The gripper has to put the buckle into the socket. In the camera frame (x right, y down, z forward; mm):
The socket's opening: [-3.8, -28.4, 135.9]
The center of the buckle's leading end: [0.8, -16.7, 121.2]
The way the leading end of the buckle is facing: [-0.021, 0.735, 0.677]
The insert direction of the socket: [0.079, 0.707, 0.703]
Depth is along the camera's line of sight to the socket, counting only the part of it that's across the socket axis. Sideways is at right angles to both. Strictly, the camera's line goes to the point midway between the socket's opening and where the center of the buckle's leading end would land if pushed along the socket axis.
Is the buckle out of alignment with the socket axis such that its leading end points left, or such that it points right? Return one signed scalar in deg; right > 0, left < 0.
-6

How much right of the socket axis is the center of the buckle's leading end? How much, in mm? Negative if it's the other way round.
3

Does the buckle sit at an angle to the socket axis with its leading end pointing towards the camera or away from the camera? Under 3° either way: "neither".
neither

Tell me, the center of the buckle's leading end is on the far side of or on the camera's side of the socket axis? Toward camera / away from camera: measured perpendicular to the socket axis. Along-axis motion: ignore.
camera's side
